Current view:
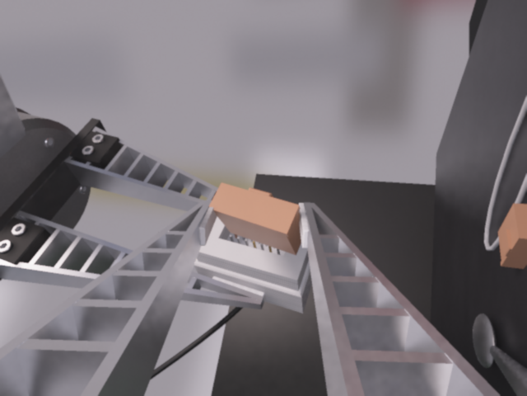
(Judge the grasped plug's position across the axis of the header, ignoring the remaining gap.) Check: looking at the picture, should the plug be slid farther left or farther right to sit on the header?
Farther left
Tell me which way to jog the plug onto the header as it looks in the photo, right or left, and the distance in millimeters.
Left, 5 millimeters
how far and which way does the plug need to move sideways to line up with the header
5 mm left
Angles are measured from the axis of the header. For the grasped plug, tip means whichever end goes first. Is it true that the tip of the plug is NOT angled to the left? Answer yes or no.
yes
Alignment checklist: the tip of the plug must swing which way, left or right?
left
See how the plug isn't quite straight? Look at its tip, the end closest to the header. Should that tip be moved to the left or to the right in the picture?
Left
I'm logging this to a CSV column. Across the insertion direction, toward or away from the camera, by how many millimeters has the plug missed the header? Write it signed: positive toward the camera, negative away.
5
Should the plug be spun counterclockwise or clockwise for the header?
Counterclockwise
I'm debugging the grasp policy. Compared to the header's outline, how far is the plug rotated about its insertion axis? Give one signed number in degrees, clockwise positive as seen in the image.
6°
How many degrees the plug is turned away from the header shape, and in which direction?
6° clockwise
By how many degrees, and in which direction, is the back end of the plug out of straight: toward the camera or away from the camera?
7°, toward the camera
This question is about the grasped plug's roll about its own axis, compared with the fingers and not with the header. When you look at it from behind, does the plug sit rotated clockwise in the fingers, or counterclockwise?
clockwise
